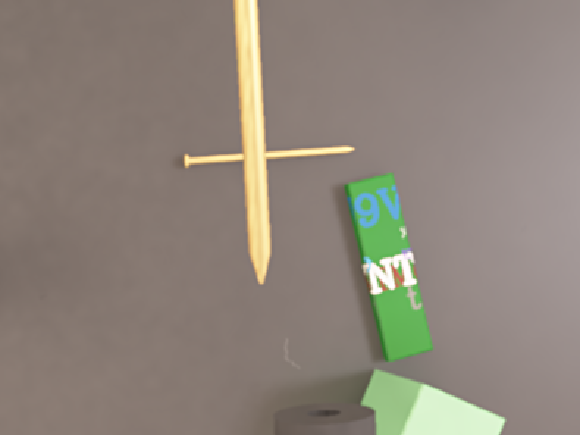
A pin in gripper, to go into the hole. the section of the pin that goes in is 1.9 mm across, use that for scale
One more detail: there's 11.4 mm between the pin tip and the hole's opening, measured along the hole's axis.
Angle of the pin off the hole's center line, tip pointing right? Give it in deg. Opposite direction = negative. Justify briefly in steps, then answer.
Tip at (261, 283)
20 mm back along its center line: (248, 53)
If it were straight, that would be at (246, 57)
The difference has a component of 3.2 px right
At about 11.53 px/mm, that's 3.2 / 11.53 = 0.3 mm
Its rear end leans asin(0.3 / 20) = 1° that way, so its tip points left
Answer: -1
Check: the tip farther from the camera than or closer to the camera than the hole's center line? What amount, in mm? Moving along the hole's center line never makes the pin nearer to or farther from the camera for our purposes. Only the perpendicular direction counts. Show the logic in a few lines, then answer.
Tip at (261, 283), hole at (323, 413)
Gap along the axis ≈ 11.4 mm
Pushed straight in, it lands at (269, 407)
Its miss has a component of 9.0 px farther from the camera
Scale that way ≈ 2.32 px/mm
Offset = 9.0 / 2.32 = 3.9 mm
Answer: farther, 3.9 mm
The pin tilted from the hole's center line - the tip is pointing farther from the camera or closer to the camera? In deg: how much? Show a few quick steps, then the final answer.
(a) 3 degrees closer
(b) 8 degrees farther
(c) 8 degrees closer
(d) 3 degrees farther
If it were straight, the pin would be seen about 87° from end-on
It's seen about 79° from end-on
Its rear end leans 87 - 79 = 8° closer to the camera, so its tip points farther from the camera
Answer: b
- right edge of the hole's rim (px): (340, 412)
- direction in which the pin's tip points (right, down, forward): [0.07, 0.97, 0.22]
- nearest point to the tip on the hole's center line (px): (315, 282)
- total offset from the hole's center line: 6.1 mm
